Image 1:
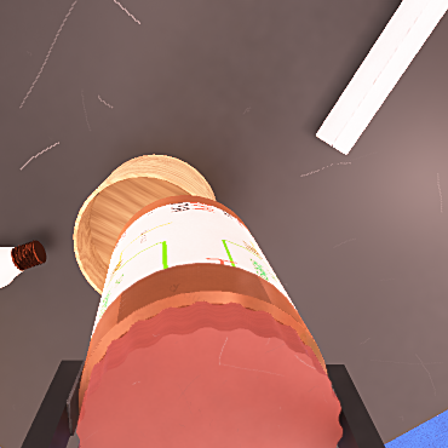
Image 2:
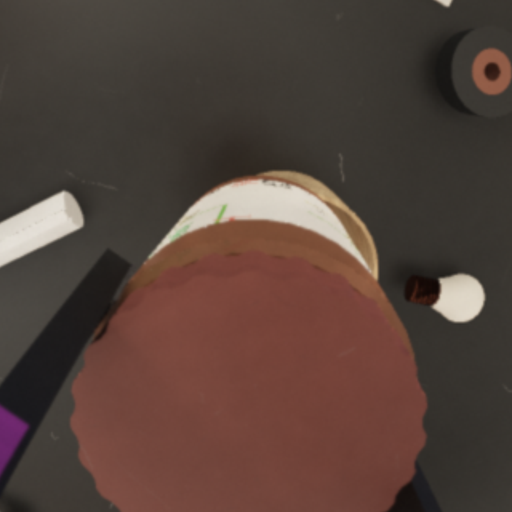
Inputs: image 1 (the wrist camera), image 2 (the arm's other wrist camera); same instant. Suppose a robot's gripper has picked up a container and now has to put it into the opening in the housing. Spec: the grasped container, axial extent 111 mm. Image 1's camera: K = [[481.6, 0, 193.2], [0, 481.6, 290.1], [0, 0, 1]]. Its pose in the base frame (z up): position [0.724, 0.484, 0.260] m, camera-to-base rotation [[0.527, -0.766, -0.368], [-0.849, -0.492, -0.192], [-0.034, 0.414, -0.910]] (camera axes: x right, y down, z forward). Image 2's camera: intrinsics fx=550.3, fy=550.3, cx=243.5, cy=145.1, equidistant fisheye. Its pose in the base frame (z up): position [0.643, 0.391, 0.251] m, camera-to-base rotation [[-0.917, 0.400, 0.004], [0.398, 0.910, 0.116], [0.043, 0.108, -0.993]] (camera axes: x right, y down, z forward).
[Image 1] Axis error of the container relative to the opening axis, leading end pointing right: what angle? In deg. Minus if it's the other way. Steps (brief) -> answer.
Leading end at (184, 265)
50 mm back along its center line: (192, 318)
If it were straight, that would be at (177, 319)
The difference has a component of 14.6 px right
At about 2.98 px/mm, that's 14.6 / 2.98 = 4.9 mm
Its rear end leans asin(4.9 / 50) = 6° that way, so its leading end points left
So: -6
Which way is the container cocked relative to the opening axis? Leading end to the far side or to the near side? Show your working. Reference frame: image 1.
Leading end at (184, 265)
50 mm back along its center line: (192, 318)
If it were straight, that would be at (177, 319)
The difference has a component of 4.8 px to the near side
At about 2.65 px/mm, that's 4.8 / 2.65 = 1.8 mm
Its rear end leans asin(1.8 / 50) = 2° that way, so its leading end points to the far side
So: far side
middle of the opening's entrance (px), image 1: (146, 246)
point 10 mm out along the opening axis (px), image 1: (143, 254)
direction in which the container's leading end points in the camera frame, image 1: [-0.07, -0.40, 0.91]
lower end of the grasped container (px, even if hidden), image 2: (260, 261)
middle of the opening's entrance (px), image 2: (293, 276)
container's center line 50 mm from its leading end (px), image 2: (256, 311)
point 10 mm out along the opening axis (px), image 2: (297, 285)
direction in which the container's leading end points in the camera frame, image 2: [0.05, -0.06, 1.00]
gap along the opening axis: 17.3 mm
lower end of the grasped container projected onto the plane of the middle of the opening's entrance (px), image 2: (257, 247)
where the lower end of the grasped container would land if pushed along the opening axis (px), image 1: (186, 251)
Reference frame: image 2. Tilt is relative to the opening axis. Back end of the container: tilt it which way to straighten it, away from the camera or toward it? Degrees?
Away from the camera, 4°
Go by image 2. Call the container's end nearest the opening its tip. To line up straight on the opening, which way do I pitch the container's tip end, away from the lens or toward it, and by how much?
Toward the lens, 4°
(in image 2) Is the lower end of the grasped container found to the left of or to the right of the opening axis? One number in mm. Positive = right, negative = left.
-10.0
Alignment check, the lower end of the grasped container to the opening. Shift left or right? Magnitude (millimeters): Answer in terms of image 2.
right, 10.0 mm
